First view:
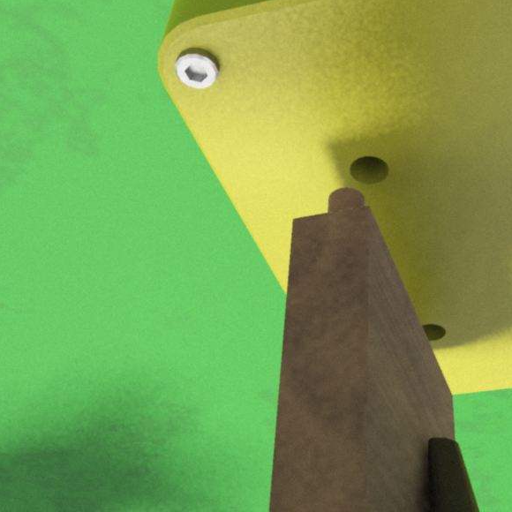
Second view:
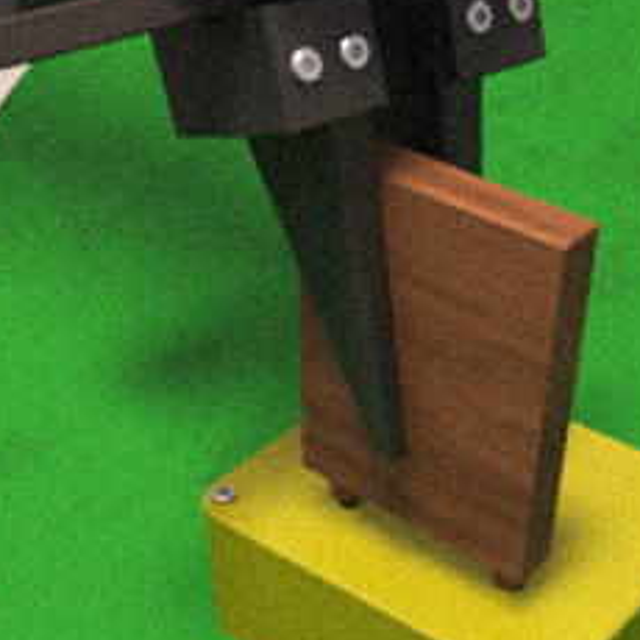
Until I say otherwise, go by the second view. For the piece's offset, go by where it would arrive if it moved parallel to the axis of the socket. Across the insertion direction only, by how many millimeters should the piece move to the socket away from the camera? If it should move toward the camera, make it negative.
+2.3 mm
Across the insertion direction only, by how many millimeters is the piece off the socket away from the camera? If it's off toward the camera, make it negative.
-2.3 mm
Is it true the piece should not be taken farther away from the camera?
No
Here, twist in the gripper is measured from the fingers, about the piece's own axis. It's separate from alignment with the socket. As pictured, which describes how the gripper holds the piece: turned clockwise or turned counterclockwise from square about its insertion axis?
It's held turned counterclockwise from square.
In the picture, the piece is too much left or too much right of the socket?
Too much left
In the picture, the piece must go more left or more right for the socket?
More right
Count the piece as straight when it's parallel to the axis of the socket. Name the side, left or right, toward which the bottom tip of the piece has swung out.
left
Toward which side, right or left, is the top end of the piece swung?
right
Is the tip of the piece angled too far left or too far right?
Too far left
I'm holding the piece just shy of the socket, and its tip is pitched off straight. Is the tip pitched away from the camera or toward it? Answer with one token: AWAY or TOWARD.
AWAY
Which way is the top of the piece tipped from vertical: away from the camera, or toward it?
toward
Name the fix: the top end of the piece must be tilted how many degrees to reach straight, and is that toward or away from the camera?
1.8 degrees away from the camera
